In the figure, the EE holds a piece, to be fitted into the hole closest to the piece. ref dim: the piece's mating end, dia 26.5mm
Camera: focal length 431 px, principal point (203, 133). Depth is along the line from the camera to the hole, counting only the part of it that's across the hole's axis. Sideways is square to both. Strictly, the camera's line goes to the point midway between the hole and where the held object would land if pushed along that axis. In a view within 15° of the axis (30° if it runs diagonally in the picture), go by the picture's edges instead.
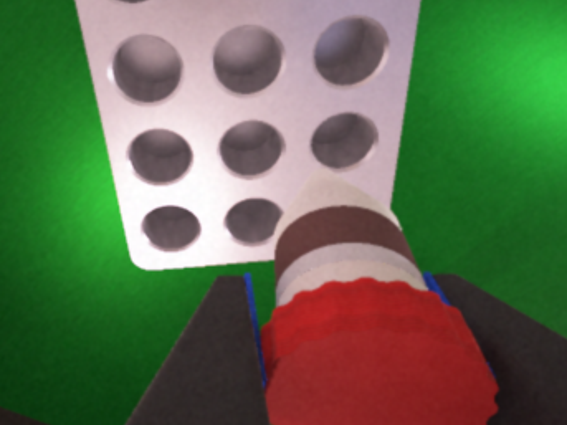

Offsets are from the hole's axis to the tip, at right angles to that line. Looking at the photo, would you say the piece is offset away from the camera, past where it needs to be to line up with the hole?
Yes

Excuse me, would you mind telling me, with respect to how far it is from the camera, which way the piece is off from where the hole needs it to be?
Too far from the camera

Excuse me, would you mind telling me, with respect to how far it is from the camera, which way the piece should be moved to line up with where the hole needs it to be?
Nearer the camera

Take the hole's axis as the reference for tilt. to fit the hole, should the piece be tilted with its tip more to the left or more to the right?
left

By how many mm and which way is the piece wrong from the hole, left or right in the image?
8.0 mm right

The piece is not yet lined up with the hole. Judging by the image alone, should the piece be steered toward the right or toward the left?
Toward the left
